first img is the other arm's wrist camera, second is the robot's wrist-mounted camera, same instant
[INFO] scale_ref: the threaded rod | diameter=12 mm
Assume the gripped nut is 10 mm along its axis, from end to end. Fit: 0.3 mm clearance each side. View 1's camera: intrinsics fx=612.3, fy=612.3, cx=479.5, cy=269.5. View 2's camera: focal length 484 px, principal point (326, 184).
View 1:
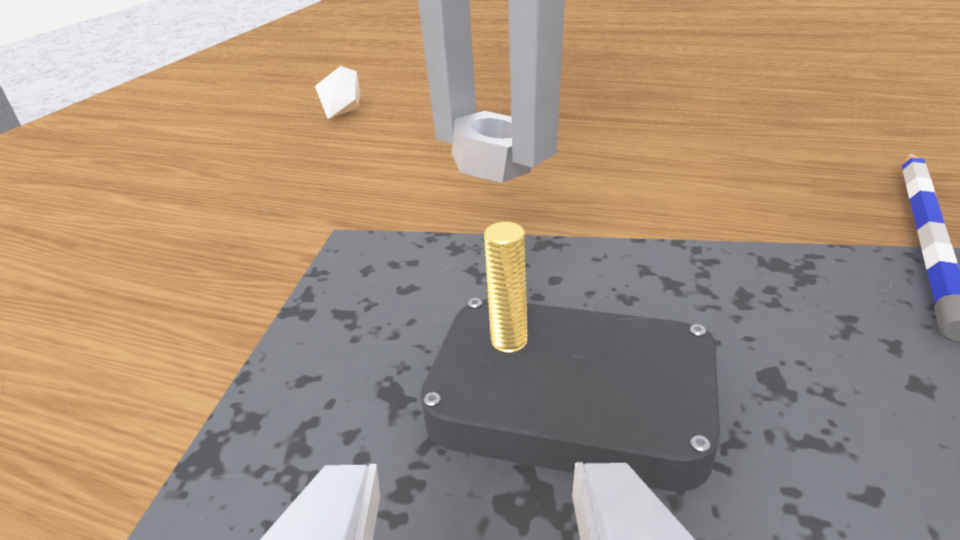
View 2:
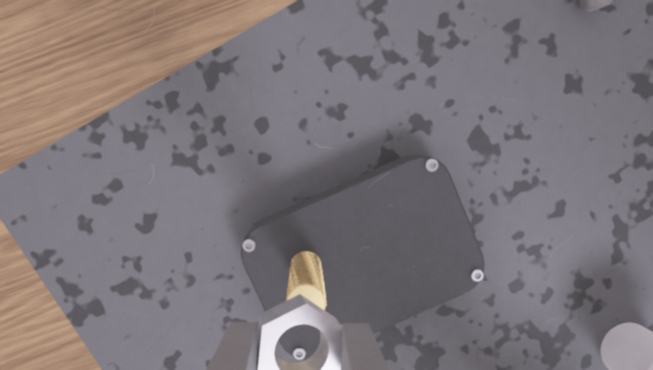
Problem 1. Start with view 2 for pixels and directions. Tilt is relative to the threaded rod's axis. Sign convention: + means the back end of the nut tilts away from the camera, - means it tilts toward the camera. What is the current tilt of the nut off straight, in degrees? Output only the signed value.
-6
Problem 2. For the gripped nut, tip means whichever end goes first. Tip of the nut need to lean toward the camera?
Yes
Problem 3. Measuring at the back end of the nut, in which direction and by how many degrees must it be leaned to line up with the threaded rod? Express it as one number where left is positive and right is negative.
+9°
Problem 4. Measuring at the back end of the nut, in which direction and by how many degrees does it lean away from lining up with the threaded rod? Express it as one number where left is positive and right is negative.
-9°
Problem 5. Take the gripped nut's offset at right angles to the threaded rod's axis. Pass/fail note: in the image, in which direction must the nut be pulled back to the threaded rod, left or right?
Right
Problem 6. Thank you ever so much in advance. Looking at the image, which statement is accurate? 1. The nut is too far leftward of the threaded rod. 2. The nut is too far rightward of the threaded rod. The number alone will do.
1
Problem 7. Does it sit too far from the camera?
Yes.
